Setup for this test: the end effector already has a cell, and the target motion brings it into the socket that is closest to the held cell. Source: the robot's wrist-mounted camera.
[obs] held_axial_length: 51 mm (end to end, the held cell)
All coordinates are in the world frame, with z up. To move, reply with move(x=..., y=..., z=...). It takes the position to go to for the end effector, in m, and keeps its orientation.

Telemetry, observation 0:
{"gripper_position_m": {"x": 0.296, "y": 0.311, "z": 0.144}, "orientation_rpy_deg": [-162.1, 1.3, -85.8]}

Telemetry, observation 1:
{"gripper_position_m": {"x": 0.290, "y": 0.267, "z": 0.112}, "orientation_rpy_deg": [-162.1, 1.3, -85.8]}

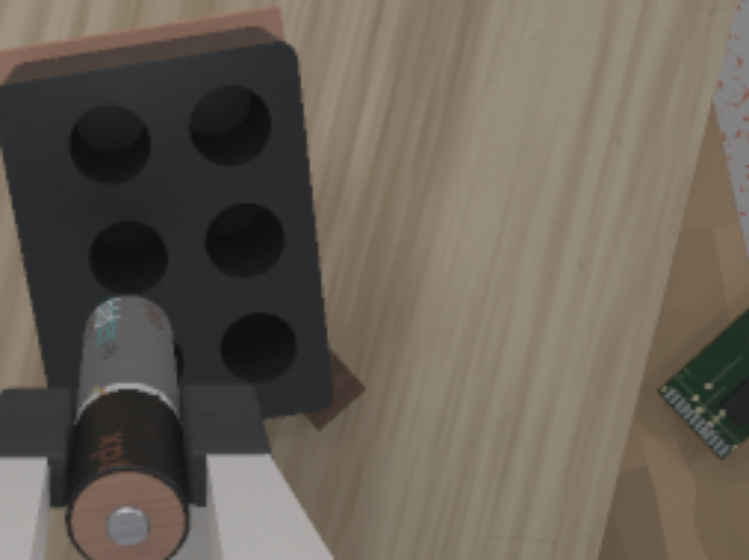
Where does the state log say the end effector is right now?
{"x": 0.290, "y": 0.267, "z": 0.112}
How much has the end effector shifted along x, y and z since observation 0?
{"x": -0.006, "y": -0.044, "z": -0.032}
